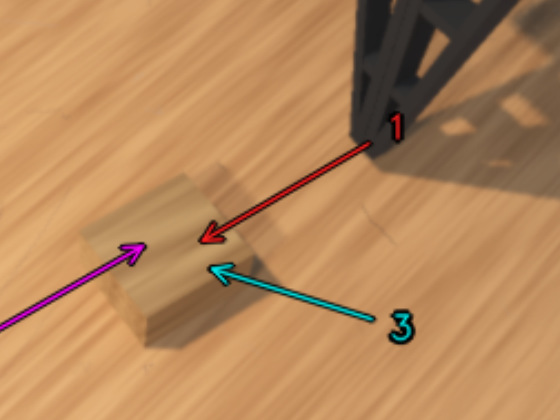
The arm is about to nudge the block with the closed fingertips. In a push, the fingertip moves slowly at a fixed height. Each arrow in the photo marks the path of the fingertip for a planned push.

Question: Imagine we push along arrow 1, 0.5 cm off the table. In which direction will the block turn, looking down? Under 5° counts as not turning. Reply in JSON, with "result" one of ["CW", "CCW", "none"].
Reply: {"result": "none"}
